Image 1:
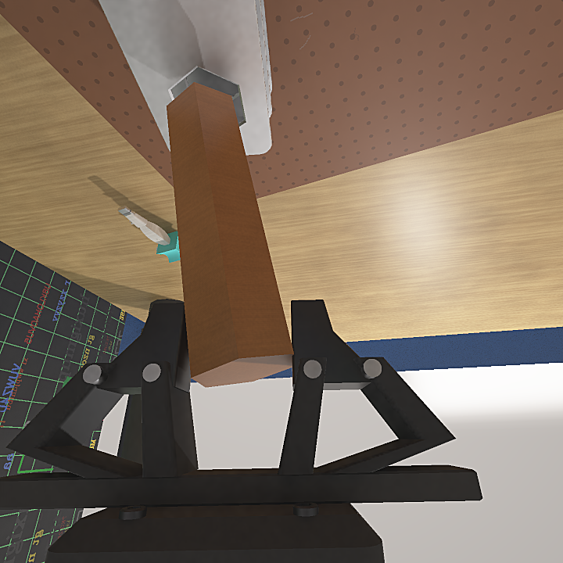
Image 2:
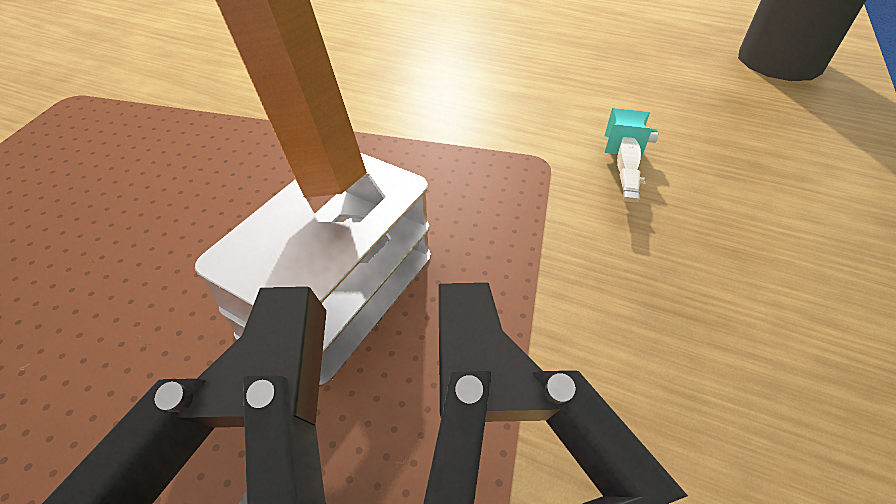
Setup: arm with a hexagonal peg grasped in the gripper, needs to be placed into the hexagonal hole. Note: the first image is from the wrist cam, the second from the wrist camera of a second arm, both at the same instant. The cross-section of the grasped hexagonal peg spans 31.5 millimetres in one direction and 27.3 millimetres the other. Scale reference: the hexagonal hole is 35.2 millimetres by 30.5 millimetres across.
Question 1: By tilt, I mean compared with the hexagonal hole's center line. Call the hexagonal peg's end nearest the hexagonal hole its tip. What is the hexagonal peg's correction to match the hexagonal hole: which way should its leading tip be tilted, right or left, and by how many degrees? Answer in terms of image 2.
Left, 8 degrees
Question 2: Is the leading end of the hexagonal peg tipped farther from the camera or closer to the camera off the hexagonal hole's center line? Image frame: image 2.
closer
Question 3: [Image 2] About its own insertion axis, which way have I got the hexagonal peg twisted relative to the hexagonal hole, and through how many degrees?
Clockwise, through 2 degrees.
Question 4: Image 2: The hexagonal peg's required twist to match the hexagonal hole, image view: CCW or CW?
CCW
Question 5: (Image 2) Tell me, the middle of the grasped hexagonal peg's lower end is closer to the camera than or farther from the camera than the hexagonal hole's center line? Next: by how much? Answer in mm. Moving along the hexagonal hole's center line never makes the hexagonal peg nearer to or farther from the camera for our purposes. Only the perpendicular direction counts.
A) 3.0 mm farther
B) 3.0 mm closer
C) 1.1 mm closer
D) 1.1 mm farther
B
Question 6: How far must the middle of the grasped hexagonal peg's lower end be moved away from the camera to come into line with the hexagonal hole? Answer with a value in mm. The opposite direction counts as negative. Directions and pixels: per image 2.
3.0
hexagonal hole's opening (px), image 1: (209, 106)
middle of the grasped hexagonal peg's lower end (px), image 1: (203, 117)
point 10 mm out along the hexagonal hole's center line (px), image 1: (207, 120)
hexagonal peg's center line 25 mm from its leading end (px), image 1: (210, 157)
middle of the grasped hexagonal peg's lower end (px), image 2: (331, 176)
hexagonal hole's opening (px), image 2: (344, 196)
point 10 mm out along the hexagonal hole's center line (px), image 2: (340, 179)
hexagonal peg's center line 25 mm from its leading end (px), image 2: (310, 122)
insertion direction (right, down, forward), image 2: [0.00, 0.67, 0.74]
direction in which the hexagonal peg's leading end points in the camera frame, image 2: [0.17, 0.74, 0.65]
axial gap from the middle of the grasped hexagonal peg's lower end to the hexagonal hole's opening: 14.6 mm
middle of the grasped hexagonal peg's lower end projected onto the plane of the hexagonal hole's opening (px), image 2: (336, 202)
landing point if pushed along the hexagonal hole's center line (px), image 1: (207, 97)
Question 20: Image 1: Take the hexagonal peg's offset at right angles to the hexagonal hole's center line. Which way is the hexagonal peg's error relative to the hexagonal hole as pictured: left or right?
Left
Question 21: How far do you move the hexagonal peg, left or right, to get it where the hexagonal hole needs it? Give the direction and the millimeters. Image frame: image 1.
1.5 mm right
